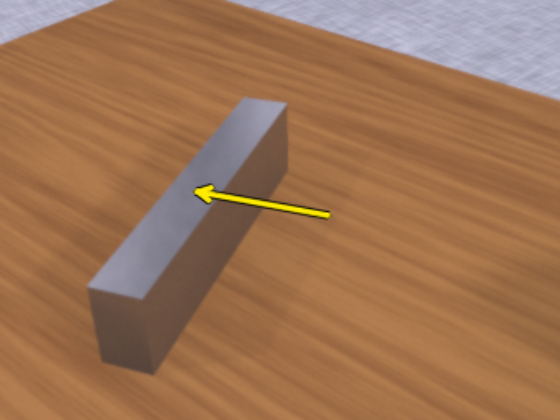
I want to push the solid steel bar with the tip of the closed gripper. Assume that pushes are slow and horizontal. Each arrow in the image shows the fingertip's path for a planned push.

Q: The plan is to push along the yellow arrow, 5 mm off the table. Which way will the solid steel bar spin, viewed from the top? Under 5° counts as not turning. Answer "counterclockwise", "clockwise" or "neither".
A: counterclockwise
